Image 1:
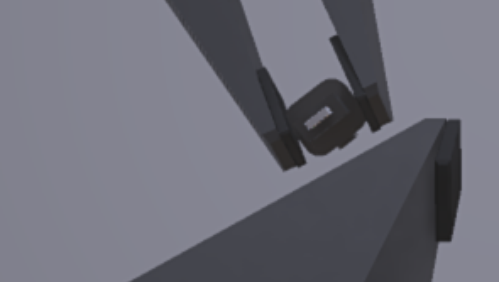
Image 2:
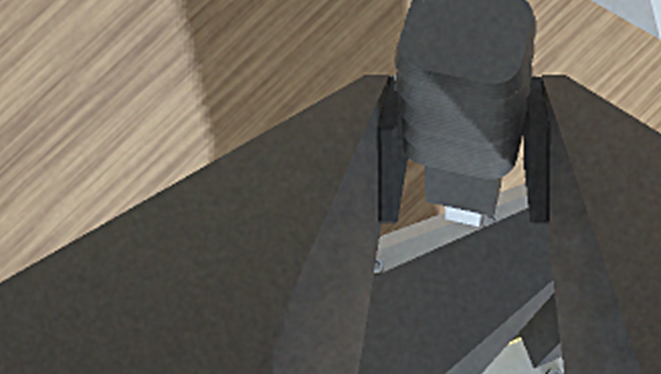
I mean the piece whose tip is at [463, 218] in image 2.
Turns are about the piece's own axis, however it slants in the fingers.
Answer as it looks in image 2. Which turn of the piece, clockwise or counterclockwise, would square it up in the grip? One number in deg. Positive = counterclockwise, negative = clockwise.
13.1
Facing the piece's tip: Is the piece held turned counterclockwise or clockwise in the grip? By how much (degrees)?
13.1° counterclockwise
